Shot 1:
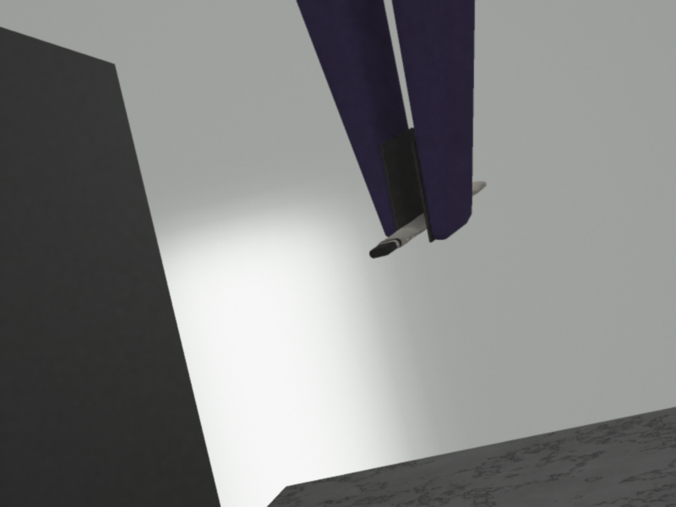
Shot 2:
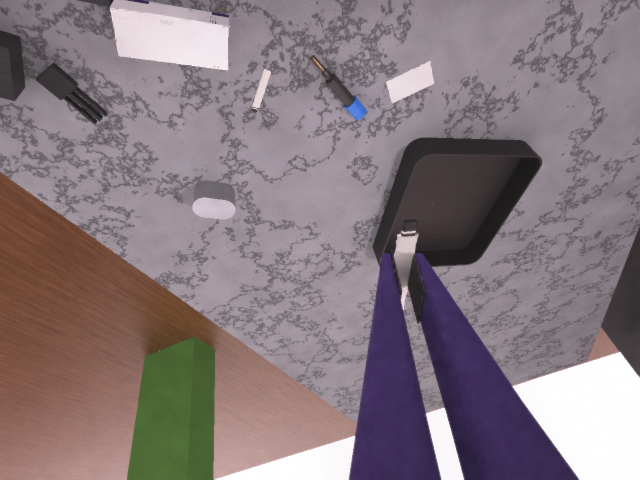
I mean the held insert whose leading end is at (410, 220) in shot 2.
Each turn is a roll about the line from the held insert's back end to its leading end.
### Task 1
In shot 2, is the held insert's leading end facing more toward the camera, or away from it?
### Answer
Toward
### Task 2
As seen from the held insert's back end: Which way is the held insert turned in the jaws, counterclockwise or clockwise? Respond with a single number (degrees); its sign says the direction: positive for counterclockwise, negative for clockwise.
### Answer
-10.9
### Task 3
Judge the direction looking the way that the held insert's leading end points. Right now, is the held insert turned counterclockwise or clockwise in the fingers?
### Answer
Clockwise
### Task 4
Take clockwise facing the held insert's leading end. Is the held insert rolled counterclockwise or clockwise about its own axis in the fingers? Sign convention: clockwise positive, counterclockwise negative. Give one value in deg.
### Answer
-10.9
